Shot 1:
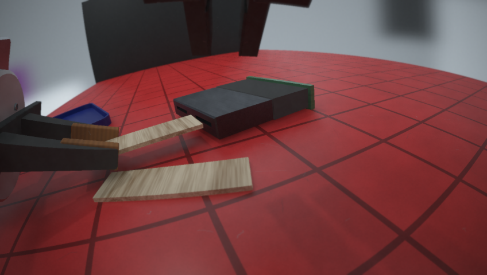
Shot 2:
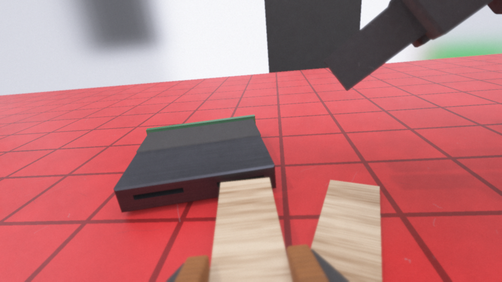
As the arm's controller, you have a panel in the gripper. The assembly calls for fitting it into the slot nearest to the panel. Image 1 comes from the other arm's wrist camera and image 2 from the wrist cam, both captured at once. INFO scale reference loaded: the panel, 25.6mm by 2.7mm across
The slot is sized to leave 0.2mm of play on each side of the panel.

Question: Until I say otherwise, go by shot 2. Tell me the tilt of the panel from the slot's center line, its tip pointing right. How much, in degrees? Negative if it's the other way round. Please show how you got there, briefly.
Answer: Tip at [245, 182]
50 mm back along its center line: [248, 257]
If it were straight, that would be at [262, 256]
The difference has a component of 13.4 px left
At about 2.89 px/mm, that's 13.4 / 2.89 = 4.6 mm
Its rear end leans asin(4.6 / 50) = 5° that way, so its tip points right
Answer: 5
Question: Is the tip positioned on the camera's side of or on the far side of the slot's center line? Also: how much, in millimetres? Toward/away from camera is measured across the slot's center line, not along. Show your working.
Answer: Shot 2: tip at [245, 182], slot at [240, 181]
Shot 1: tip at [197, 120], slot at [203, 120]
Let g be the gap along the axis, d the offset away from shot 2's camera, and s the offset to the right in shot 2
s ≈ 2.2 mm
In shot 2 it looks 1.0 mm out along the axis: 0.52 g + 0.86 d - 0.01 s = 1.0
In shot 1 it looks 3.9 mm out along the axis: 0.94 g + 0.09 d - 0.34 s = 3.9
Solving: g = 5.1 mm, d = -1.9 mm
Answer: Camera's side, 1.9 mm
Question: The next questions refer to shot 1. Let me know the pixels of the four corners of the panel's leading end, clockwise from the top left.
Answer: [191, 114], [202, 123], [203, 127], [191, 118]
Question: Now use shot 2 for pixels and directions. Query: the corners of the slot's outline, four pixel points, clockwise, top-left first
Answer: [216, 182], [264, 175], [264, 179], [217, 187]
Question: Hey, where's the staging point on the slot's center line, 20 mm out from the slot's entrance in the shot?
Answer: [245, 202]
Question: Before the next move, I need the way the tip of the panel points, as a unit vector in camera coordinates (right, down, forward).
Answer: [-0.05, -0.38, 0.92]
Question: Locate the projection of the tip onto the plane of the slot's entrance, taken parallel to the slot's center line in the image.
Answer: [244, 177]
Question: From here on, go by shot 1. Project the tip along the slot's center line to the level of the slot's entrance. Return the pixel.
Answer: [203, 118]
